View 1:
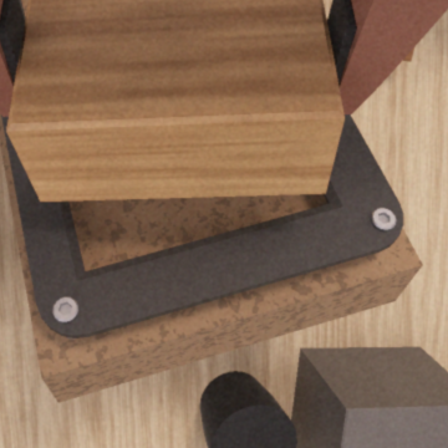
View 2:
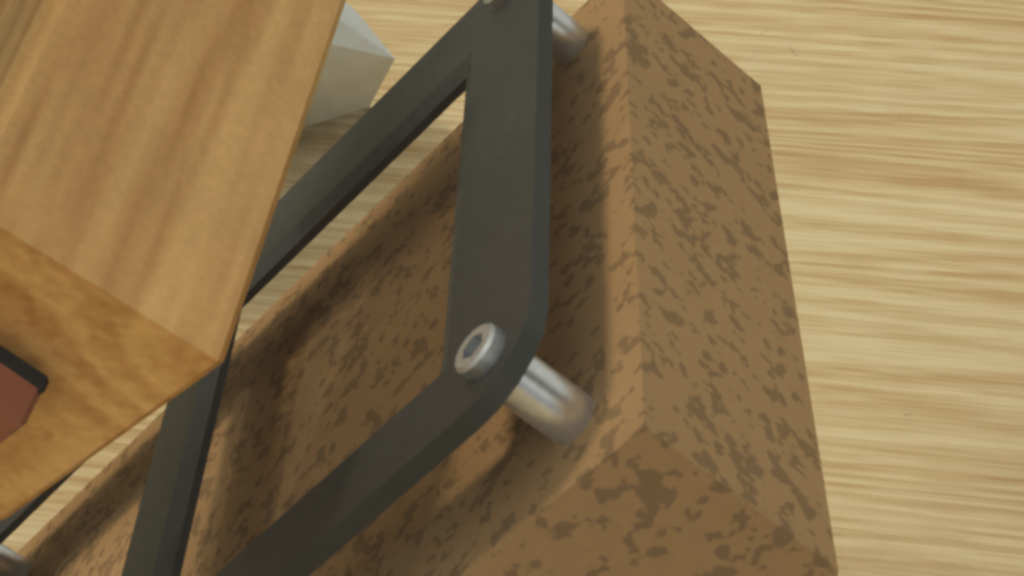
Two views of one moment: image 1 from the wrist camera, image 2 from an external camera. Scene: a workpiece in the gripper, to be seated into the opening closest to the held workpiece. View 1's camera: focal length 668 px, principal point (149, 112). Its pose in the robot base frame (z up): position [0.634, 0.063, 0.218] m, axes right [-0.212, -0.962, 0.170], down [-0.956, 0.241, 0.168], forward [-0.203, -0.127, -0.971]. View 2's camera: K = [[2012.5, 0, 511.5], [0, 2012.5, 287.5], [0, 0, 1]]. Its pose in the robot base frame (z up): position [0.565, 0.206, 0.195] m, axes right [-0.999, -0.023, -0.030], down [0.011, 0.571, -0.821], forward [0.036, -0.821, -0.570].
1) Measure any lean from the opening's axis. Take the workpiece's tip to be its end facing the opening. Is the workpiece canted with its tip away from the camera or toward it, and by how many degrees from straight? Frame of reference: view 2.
Tip away from the camera, 2°

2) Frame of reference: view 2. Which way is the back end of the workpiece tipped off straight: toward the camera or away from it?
The back end is tipped toward the camera.

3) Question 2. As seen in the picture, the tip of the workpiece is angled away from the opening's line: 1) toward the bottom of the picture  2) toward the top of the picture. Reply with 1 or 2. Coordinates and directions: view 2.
2

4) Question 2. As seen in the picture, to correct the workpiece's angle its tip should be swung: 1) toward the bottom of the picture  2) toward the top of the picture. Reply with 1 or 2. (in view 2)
1

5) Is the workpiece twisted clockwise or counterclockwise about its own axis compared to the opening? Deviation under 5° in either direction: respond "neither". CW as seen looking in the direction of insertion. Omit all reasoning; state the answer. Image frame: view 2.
clockwise

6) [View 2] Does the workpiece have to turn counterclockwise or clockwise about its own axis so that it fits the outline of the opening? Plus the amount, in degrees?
counterclockwise, 17°

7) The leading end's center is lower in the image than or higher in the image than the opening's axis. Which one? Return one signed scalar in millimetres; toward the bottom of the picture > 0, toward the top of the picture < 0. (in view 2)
0

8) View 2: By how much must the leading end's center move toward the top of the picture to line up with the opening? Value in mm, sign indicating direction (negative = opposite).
0
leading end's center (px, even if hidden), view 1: (179, 110)
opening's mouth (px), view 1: (181, 152)
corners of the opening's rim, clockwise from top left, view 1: (47, 109), (259, 57), (330, 201), (84, 269)
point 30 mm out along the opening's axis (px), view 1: (181, 70)
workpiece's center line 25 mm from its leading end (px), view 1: (171, 29)
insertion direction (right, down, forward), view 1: [0.04, 0.57, 0.82]
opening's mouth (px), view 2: (314, 328)
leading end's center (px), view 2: (185, 238)
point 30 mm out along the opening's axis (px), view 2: (76, 159)
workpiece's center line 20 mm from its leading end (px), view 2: (14, 129)
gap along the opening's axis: 17 mm
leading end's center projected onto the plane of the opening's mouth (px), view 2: (314, 330)
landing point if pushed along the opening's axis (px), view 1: (179, 153)
